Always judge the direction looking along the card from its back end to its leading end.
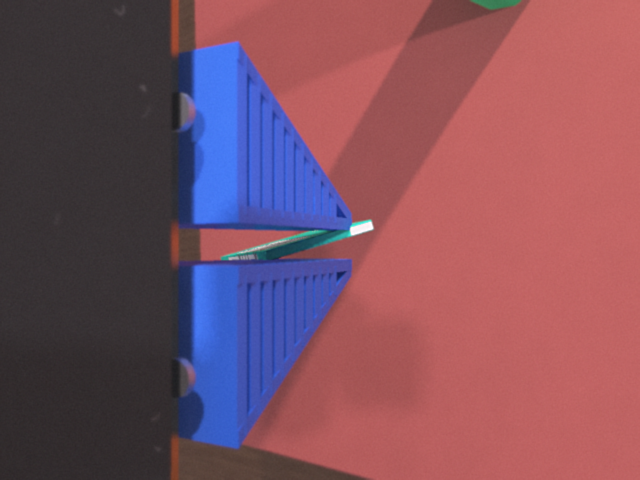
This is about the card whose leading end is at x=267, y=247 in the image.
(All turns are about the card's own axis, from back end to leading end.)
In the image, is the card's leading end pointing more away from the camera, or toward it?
Away
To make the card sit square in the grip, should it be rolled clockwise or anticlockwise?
Clockwise
